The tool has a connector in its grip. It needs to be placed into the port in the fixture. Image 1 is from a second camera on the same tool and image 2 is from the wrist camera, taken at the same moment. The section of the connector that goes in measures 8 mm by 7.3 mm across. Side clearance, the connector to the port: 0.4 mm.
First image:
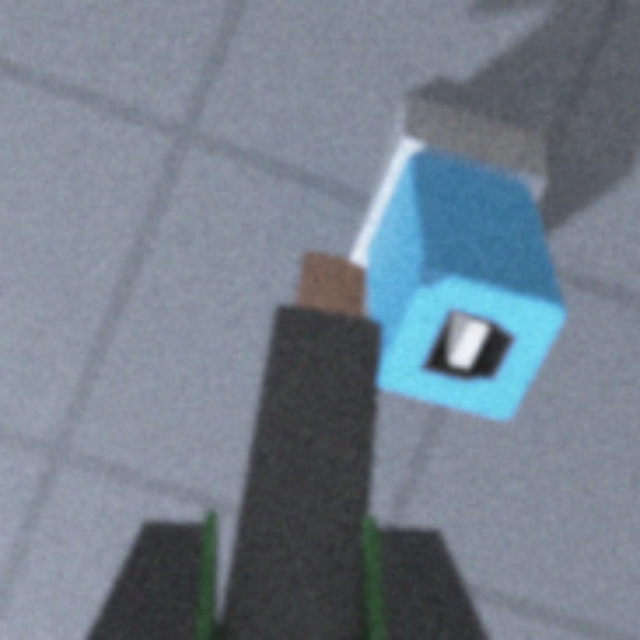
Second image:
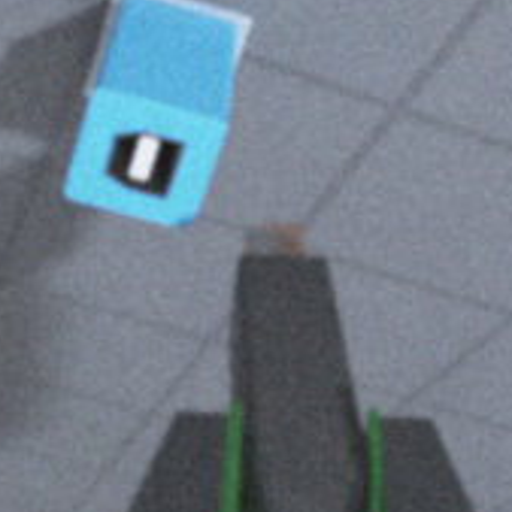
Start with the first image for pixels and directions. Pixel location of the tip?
[331, 279]
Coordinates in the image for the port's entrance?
[470, 348]
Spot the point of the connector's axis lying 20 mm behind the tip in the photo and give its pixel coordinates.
[314, 414]
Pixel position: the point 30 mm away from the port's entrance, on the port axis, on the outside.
[505, 546]
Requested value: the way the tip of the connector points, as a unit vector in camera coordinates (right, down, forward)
[0.12, -0.55, 0.83]
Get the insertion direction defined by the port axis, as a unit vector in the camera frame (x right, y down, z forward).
[0.01, -0.46, 0.89]
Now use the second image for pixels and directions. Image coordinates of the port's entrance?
[143, 162]
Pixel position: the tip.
[270, 246]
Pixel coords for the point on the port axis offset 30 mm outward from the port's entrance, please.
[105, 327]
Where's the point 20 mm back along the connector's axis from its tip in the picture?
[282, 343]
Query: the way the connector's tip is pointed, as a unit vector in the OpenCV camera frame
[-0.09, -0.39, 0.92]
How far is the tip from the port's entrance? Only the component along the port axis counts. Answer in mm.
2.4 mm
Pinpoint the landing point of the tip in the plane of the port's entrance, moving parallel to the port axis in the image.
[271, 234]
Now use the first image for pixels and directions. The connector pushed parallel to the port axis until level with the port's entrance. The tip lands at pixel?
[331, 267]
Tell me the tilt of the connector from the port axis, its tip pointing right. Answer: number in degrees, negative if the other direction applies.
+6.9
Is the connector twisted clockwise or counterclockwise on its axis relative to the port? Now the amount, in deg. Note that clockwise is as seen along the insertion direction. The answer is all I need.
11.4° counterclockwise
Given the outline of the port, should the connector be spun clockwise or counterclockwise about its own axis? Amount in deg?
11.4° clockwise
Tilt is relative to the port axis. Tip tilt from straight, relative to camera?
5.0° toward the camera.
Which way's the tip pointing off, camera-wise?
Toward the camera.
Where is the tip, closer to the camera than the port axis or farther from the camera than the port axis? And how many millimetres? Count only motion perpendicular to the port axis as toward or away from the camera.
13.8 mm closer
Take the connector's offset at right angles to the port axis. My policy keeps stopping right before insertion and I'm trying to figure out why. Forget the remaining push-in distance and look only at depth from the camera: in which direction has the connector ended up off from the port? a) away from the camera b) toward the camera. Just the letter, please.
b
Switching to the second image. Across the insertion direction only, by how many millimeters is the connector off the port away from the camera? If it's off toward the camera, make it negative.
+9.2 mm
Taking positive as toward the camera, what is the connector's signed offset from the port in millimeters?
-9.2 mm
